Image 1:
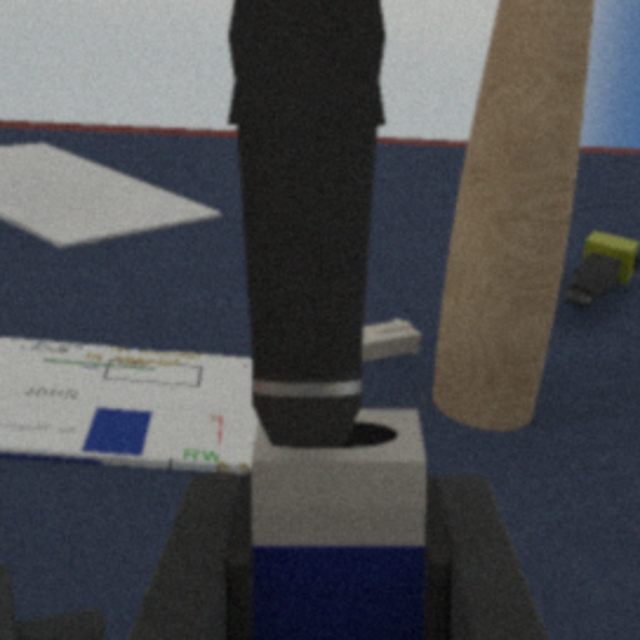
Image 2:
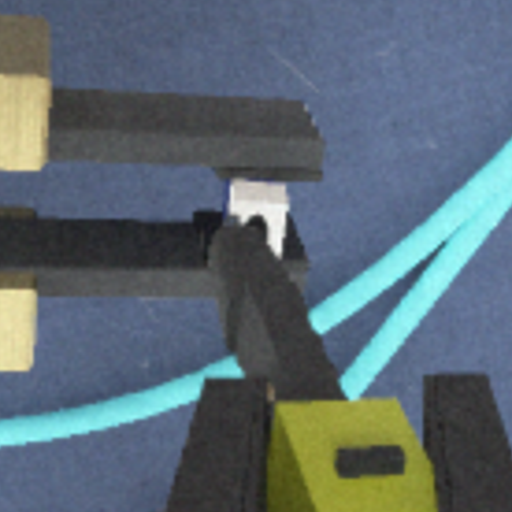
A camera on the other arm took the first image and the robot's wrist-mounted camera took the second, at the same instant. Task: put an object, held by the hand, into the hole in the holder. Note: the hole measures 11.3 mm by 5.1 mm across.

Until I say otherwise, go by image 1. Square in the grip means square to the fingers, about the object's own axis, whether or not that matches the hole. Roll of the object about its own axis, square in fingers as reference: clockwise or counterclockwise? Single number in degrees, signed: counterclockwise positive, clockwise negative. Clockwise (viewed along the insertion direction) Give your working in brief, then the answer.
Across its tip, its midline runs from (271, 443) to (342, 444)
Square in the fingers, that would run from (271, 445) to (341, 442)
So it's rolled about 9° clockwise
Answer: -9
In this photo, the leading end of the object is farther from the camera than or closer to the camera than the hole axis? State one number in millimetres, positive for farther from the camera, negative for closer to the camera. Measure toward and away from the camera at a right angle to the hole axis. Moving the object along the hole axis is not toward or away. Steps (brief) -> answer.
Image 1: tip at (306, 443), hole at (338, 434)
Image 2: tip at (228, 231), hole at (254, 243)
Let g be the gap along the axis, d the offset away from image 1's camera, and s the offset to the right in image 1
s ≈ -2.9 mm
In image 1 it looks -0.8 mm out along the axis: 0.88 g + 0.48 d + 0.01 s = -0.8
In image 2 it looks -4.3 mm across the axis (right is positive): 0.99 d - 0.12 s = -4.3
Solving: g = 1.7 mm, d = -4.7 mm
Answer: -4.7
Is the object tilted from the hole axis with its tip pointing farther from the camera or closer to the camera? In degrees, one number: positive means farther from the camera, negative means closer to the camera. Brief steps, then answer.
If it were straight, the object would be seen about 61° from end-on
It's seen about 72° from end-on
Its back end leans 72 - 61 = 11° farther from the camera, so its tip points closer to the camera
Answer: -11
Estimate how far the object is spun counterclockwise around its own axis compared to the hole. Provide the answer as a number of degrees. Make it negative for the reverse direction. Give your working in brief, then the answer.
Across its tip, its midline runs from (271, 443) to (342, 444)
Matched to the hole, that would run from (271, 443) to (342, 444)
So it's rolled about 0°
Answer: 0
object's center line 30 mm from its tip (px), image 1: (308, 105)
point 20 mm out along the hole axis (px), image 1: (338, 228)
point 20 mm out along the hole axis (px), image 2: (255, 303)
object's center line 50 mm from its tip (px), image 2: (300, 408)
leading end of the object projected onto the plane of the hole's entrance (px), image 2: (228, 226)
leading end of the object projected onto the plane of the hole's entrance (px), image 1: (306, 461)
